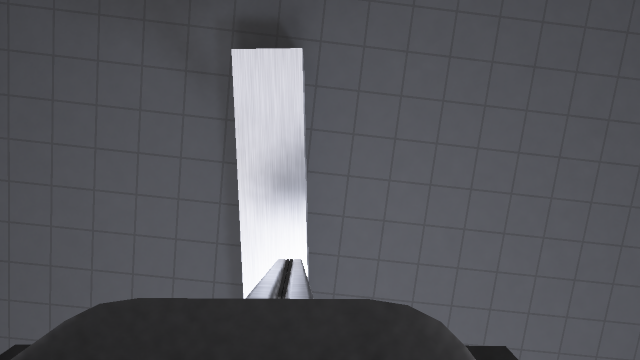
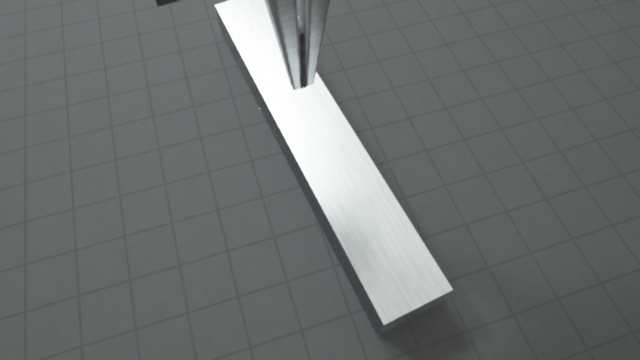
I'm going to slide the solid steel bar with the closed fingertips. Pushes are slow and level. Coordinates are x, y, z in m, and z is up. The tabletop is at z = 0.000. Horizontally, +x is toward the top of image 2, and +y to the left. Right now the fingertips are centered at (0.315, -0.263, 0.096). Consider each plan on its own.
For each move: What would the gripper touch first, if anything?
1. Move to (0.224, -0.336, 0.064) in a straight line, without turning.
Nothing
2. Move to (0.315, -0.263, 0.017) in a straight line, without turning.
The solid steel bar
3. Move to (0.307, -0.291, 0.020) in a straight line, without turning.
The solid steel bar
